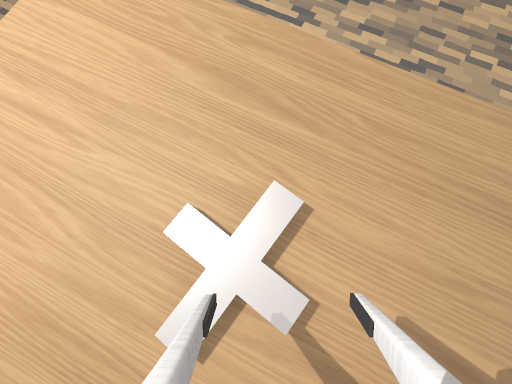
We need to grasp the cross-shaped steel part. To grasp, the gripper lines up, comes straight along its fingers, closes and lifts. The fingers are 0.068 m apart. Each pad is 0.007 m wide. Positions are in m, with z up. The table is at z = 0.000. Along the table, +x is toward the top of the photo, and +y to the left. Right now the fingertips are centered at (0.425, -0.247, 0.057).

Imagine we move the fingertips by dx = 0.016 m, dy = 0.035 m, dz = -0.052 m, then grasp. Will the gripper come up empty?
No

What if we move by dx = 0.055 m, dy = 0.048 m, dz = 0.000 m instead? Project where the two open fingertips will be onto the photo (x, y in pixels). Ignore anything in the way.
(138, 196) and (256, 194)

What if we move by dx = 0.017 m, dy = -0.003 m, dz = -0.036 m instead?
(232, 260) and (332, 259)
